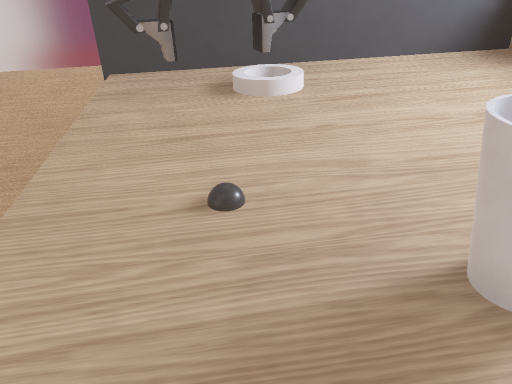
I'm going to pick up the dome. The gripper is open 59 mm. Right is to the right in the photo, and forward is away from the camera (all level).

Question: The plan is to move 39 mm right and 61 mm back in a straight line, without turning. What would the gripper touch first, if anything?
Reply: Nothing
